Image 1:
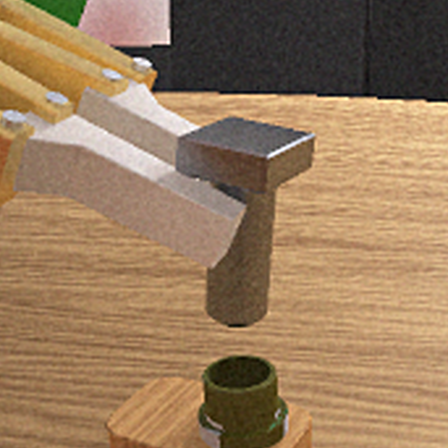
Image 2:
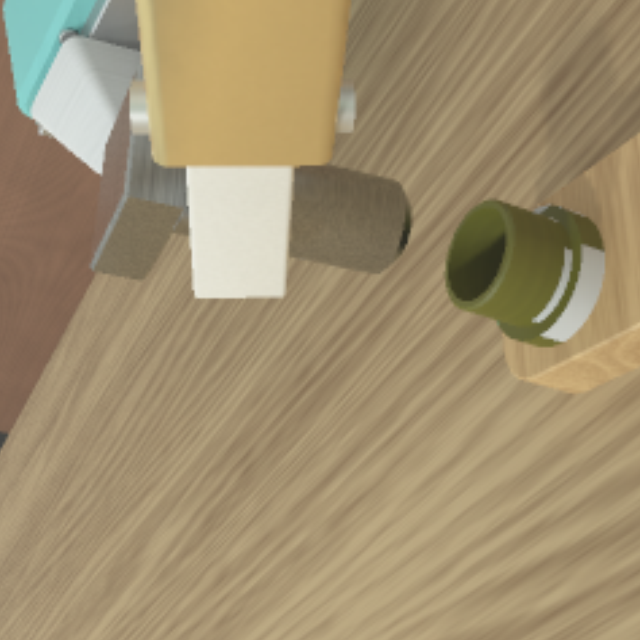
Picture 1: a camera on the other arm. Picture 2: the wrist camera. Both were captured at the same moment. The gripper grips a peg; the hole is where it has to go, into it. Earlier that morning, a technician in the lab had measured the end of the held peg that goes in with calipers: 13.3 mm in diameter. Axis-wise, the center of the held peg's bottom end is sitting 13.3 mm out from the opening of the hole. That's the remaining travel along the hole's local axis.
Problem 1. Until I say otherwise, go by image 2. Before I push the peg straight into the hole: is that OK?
No. Swing the peg's back end 5 degrees toward the top of the picture and 3 degrees to the near side, pivoting on its tip. Then guide it straight in.
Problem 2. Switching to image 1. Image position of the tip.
(236, 317)
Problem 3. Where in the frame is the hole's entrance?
(239, 372)
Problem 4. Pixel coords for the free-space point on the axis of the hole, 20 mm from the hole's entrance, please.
(233, 288)
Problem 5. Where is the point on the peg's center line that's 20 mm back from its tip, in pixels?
(240, 228)
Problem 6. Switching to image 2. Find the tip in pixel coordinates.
(396, 229)
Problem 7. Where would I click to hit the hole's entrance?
(476, 253)
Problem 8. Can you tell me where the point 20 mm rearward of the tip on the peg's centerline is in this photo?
(260, 199)
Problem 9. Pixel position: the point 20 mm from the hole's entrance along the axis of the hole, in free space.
(354, 214)
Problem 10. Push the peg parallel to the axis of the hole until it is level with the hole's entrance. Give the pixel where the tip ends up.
(476, 255)
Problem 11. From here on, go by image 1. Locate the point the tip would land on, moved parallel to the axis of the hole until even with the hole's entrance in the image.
(239, 371)
